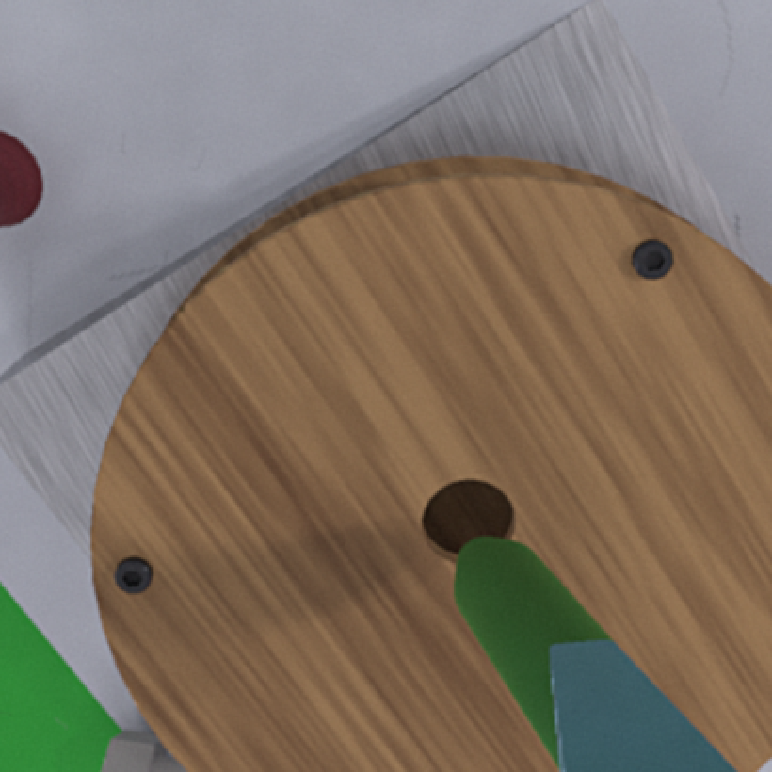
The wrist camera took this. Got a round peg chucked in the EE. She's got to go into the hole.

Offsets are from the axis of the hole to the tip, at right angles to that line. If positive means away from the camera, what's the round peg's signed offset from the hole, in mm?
+1.5 mm
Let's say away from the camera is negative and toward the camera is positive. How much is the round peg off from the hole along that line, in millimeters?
-1.5 mm
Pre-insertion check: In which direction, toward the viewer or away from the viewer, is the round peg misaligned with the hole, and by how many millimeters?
Away from the viewer, 1.5 mm
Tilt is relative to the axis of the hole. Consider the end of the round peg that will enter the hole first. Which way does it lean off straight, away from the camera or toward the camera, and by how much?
Away from the camera, 4°
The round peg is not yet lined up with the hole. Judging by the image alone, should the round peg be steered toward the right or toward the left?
Toward the left
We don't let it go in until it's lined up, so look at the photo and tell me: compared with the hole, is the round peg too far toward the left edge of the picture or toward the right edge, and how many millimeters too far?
Toward the right edge, 1.1 mm
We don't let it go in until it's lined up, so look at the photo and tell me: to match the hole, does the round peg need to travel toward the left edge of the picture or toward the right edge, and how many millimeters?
Toward the left edge, 1.1 mm
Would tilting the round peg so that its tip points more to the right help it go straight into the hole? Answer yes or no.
yes
